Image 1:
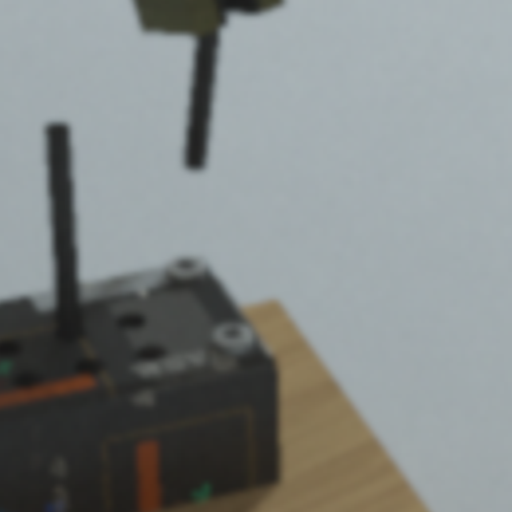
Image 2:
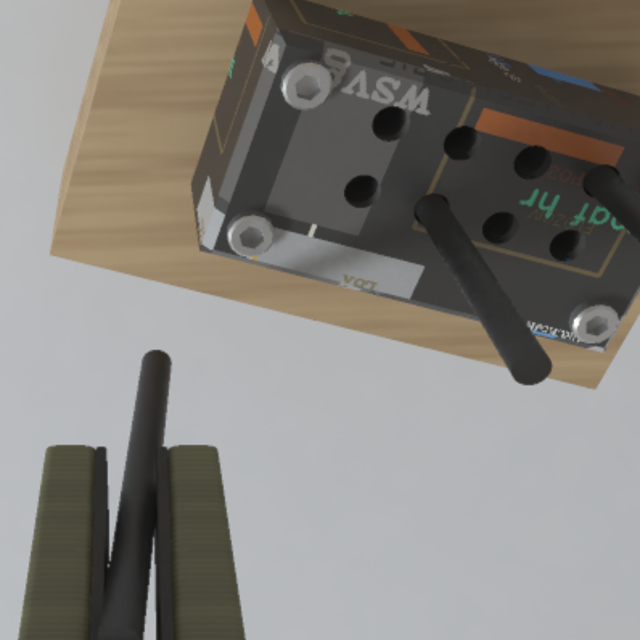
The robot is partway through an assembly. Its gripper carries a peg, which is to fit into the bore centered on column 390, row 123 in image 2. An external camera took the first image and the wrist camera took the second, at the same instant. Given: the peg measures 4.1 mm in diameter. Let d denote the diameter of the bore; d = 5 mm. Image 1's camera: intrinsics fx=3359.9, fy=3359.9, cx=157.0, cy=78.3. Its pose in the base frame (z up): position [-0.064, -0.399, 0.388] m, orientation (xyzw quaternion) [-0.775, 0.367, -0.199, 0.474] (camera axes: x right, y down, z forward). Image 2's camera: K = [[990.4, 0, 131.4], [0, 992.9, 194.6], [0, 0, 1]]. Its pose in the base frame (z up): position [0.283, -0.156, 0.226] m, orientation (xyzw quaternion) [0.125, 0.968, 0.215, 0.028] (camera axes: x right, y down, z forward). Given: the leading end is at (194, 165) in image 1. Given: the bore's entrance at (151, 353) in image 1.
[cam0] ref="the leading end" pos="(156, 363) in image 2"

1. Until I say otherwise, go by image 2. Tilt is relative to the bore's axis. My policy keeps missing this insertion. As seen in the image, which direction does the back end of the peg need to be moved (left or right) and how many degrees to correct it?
Right, 3.5 degrees

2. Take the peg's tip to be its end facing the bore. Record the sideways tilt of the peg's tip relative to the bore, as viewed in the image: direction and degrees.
Right, 3.5°

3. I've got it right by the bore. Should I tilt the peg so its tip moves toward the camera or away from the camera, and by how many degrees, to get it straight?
Tip toward the camera, 6.3°

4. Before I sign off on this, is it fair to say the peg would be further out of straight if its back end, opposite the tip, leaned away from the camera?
No

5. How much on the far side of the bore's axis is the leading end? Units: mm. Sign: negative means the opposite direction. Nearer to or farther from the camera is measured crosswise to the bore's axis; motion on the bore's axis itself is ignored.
21.1

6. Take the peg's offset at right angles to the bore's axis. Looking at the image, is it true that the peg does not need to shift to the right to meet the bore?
No
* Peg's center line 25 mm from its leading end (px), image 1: (208, 33)
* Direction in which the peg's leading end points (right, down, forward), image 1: [-0.08, 0.87, 0.49]
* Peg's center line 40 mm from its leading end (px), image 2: (130, 566)
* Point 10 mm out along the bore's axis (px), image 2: (410, 153)
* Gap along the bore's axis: 9.0 mm
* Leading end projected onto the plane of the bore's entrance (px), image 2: (155, 327)
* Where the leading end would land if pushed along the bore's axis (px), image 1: (196, 212)
